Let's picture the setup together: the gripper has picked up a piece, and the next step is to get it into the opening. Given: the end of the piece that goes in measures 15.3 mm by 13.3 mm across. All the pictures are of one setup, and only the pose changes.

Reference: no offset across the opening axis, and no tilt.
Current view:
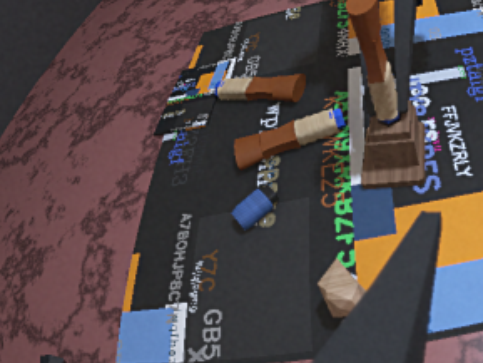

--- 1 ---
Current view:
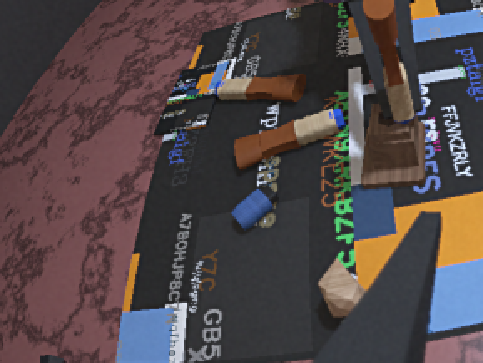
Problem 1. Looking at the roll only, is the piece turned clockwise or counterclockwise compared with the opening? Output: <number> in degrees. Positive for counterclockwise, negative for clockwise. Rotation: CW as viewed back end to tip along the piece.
11

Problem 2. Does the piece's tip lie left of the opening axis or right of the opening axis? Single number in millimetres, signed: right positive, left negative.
9.1

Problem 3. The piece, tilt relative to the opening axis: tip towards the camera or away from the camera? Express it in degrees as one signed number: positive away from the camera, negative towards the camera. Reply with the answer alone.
2
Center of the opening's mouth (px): (389, 116)
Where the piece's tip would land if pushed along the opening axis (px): (404, 116)

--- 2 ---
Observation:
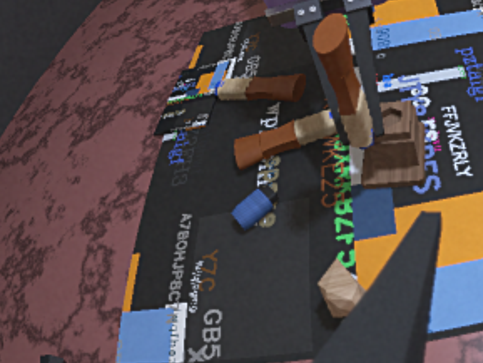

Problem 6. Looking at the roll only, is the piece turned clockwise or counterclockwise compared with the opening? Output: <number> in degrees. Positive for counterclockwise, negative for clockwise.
-2

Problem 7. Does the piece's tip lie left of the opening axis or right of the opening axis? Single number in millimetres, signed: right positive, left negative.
-19.8

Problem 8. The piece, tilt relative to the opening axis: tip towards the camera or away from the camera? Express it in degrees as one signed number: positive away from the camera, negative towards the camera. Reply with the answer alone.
5
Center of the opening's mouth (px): (389, 116)
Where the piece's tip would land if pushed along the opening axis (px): (364, 141)

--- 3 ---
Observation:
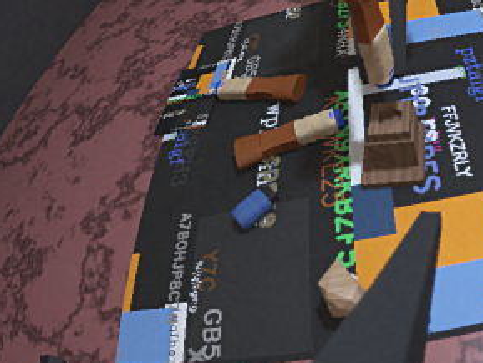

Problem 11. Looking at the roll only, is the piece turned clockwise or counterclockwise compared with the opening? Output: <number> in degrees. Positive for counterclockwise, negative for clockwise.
-17

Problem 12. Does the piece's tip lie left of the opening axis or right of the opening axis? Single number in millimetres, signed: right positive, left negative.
2.0
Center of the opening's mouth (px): (389, 116)
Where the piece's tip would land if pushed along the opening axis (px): (390, 107)

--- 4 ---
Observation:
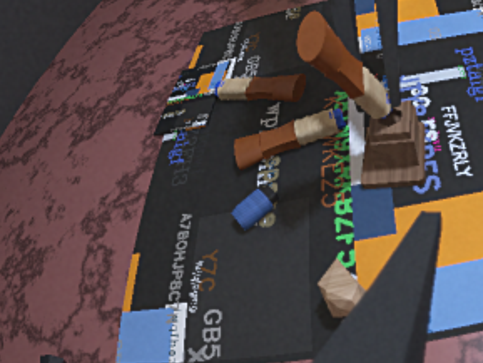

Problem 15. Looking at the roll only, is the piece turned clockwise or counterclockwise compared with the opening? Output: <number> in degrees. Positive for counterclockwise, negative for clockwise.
4

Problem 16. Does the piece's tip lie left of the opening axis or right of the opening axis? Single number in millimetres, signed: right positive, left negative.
-2.4

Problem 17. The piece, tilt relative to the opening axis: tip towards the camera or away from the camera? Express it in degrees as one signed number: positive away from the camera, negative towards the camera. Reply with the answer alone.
16
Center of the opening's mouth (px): (389, 116)
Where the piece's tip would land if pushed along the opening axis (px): (385, 116)

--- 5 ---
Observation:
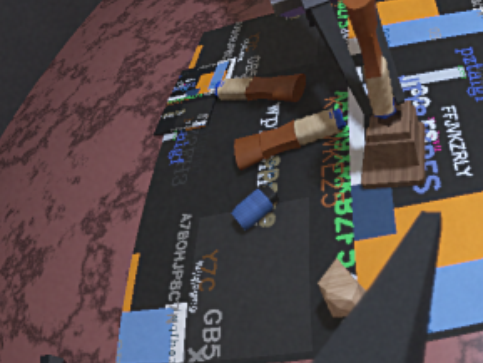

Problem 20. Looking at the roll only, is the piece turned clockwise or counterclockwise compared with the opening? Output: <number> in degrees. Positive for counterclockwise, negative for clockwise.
4

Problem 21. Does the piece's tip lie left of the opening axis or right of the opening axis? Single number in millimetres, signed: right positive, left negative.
-2.1
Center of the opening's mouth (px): (389, 116)
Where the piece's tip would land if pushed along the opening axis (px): (385, 114)

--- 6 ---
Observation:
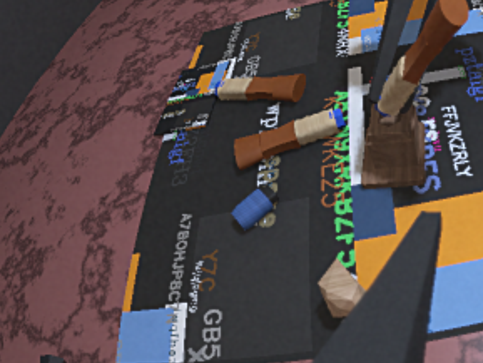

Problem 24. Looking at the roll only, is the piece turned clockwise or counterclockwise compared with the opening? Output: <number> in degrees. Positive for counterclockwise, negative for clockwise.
-2

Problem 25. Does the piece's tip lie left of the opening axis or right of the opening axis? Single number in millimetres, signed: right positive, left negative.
-1.3

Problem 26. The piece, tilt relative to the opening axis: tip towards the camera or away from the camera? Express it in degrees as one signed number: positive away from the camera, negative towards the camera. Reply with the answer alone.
14
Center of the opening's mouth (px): (389, 116)
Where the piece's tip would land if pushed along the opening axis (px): (389, 123)

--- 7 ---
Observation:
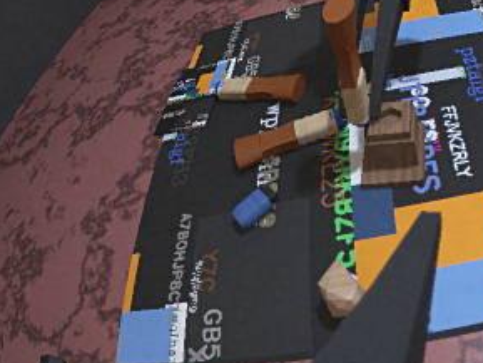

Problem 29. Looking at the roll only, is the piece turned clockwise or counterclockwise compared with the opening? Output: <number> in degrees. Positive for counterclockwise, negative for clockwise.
-2

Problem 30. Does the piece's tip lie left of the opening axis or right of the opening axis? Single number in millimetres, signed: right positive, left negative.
-18.5

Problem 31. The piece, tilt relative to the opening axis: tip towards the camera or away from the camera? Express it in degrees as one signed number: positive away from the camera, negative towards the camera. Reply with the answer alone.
3
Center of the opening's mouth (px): (389, 116)
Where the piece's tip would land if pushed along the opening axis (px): (360, 120)
